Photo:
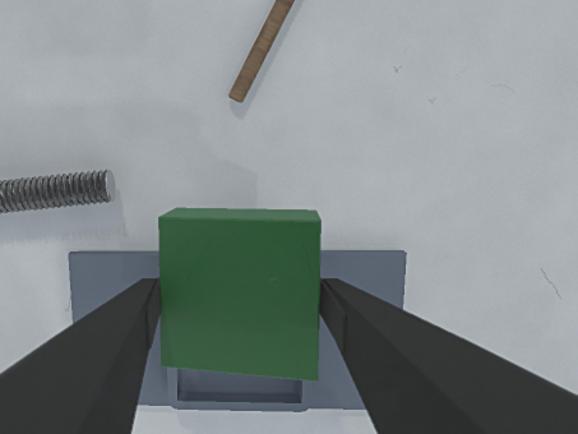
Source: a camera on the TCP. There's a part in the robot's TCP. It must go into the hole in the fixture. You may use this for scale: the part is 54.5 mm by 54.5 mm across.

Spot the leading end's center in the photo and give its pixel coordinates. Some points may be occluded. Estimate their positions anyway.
(244, 276)

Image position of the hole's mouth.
(239, 344)

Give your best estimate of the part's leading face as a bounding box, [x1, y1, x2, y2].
[178, 208, 314, 345]

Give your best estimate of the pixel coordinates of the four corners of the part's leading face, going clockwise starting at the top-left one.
(178, 208), (314, 211), (312, 345), (179, 335)

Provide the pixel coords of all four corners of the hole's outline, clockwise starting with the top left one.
(174, 284), (304, 284), (301, 403), (177, 401)

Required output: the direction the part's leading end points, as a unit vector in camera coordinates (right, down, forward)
[0.23, -0.10, 0.97]

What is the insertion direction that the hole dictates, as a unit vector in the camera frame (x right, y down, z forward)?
[0.06, -0.17, 0.98]

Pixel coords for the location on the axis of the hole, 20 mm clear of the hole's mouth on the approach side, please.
(242, 366)

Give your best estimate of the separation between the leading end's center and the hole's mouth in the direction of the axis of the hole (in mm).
27.1

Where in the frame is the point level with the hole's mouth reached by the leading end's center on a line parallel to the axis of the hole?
(239, 256)

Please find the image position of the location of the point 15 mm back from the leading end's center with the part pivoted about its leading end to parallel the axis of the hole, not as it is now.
(247, 289)

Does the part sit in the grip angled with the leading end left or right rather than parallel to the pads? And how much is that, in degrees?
9 degrees right

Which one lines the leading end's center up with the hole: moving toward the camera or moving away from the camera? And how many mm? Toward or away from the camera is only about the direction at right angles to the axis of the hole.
42.6 mm away

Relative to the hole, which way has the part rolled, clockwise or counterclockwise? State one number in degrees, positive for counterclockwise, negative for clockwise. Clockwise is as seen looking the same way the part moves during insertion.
0

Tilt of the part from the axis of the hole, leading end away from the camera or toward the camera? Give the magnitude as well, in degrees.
5 degrees away

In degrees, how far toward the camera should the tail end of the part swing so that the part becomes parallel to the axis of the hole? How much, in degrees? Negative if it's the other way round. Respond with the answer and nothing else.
-5

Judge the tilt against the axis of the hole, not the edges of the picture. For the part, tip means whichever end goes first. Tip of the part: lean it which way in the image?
Left

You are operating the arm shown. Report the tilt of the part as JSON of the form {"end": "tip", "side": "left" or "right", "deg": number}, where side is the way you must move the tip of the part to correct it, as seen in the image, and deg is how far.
{"end": "tip", "side": "left", "deg": 9}
